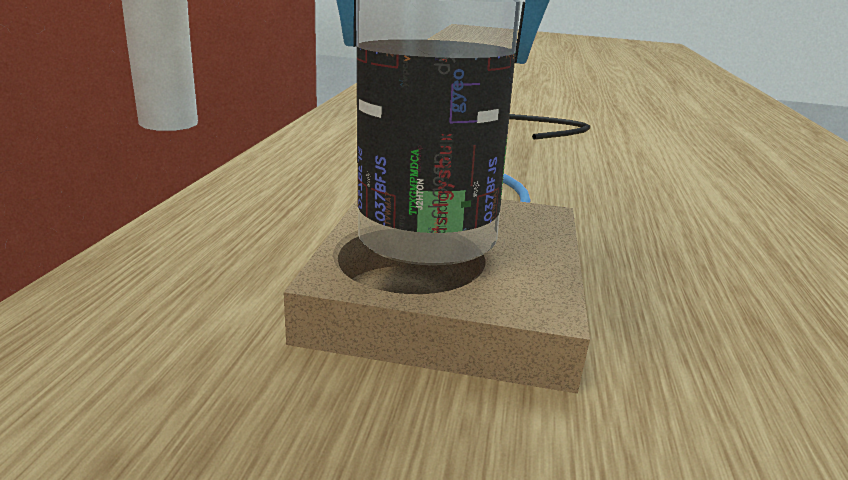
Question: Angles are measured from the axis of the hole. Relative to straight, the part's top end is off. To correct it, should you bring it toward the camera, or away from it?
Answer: toward
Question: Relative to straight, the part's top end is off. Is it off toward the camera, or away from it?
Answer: away
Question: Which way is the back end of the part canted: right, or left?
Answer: It's canted left.
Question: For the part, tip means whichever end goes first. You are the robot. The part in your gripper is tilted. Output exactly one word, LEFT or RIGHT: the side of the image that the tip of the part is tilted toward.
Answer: RIGHT
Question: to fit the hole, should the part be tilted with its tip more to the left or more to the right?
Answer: left
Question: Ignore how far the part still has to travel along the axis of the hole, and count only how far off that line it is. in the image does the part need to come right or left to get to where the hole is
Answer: left
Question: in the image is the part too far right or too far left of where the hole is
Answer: too far right
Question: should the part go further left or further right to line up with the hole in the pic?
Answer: further left
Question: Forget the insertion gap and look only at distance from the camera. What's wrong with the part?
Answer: Too far from the camera.
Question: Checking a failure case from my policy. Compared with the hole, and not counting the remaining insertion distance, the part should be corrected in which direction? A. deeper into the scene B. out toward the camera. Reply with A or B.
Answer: B
